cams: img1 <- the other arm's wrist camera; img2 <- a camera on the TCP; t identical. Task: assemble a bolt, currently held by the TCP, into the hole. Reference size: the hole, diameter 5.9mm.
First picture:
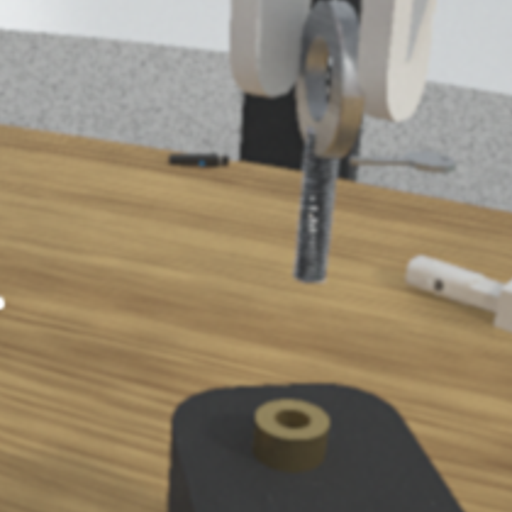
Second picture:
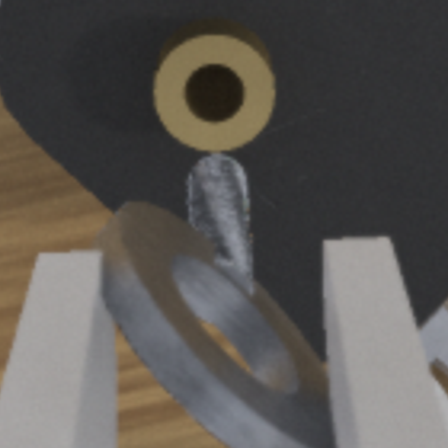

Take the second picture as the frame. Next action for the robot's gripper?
It's lined up and straight, so push it straight in.
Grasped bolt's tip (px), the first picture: (309,278)
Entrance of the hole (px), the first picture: (292,419)
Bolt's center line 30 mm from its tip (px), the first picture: (328,72)
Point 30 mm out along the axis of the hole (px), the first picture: (312,238)
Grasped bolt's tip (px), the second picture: (217,182)
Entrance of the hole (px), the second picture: (214,93)
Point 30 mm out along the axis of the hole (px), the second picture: (216,209)
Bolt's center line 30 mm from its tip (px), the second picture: (219,343)
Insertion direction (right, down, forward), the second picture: [0.02, -0.12, 0.99]
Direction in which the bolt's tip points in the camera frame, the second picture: [0.03, -0.12, 0.99]
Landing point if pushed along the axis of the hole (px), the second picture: (215,93)
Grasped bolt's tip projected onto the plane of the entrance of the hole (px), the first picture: (293,419)
